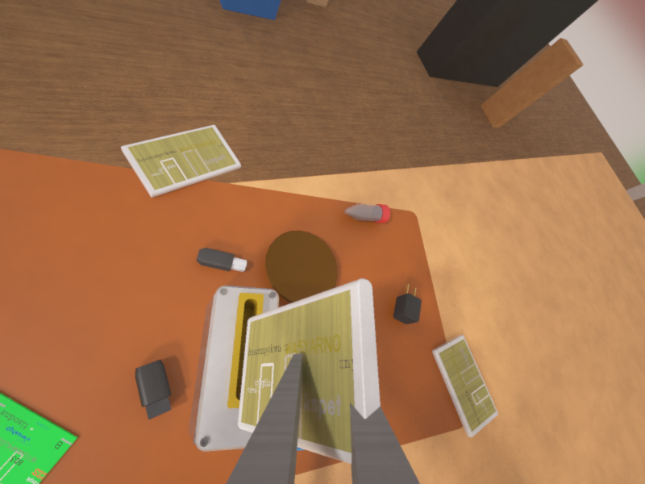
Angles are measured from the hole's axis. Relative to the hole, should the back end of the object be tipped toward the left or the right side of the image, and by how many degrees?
Toward the left side, 18 degrees
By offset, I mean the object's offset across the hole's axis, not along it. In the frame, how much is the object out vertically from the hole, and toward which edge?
14.8 mm, toward the bottom edge
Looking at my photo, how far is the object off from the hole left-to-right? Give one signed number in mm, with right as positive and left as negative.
+1.5 mm
